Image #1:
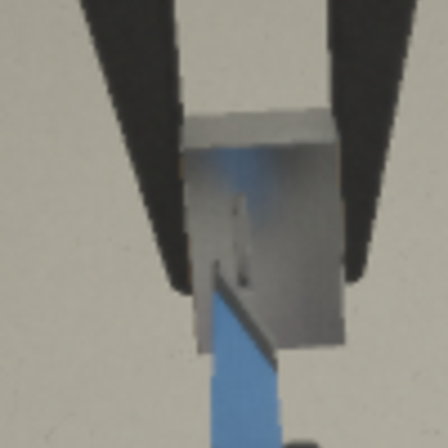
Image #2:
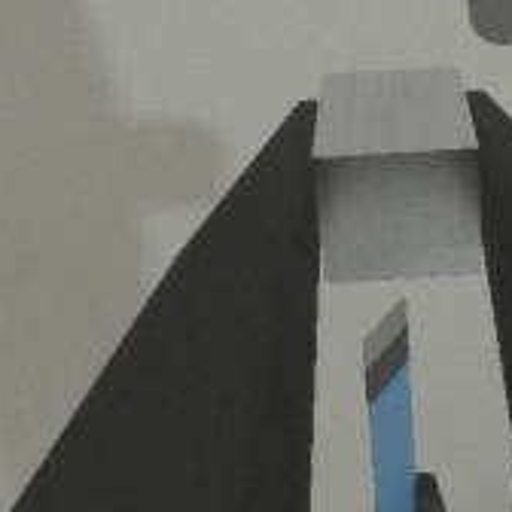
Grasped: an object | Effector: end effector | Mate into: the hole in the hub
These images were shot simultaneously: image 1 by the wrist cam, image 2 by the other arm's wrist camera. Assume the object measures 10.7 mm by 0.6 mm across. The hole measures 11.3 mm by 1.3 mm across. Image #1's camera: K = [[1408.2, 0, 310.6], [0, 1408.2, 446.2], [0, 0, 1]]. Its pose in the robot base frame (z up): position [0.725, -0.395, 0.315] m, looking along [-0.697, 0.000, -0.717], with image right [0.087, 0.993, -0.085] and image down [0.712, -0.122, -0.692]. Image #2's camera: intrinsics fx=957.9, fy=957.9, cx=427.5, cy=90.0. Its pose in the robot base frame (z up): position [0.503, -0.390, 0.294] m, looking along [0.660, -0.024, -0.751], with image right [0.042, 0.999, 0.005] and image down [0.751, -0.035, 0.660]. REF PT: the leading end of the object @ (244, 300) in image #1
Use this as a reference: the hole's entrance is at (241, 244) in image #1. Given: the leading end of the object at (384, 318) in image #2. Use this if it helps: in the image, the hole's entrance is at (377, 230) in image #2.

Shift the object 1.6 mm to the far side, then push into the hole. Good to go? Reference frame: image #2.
No. That move goes the wrong way. Turn the object 31° clockwise, as seen from its tail end. Move the object 1.6 mm to the near side. Then push it straight in.
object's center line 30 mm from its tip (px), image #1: (248, 419)
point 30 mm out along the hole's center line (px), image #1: (244, 342)
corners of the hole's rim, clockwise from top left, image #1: (232, 196), (243, 195), (249, 290), (239, 290)
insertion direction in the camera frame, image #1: [-0.05, -0.44, 0.89]
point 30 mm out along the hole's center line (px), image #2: (391, 422)
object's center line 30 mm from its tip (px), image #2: (396, 495)
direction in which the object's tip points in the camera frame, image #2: [-0.04, -0.93, -0.37]
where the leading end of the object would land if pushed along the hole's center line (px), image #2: (378, 223)
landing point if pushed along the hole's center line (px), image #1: (243, 257)
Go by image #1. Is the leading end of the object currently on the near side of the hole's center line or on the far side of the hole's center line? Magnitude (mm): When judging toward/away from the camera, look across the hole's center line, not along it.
far side, 1.6 mm
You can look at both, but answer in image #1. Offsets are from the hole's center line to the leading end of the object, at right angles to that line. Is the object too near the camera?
No
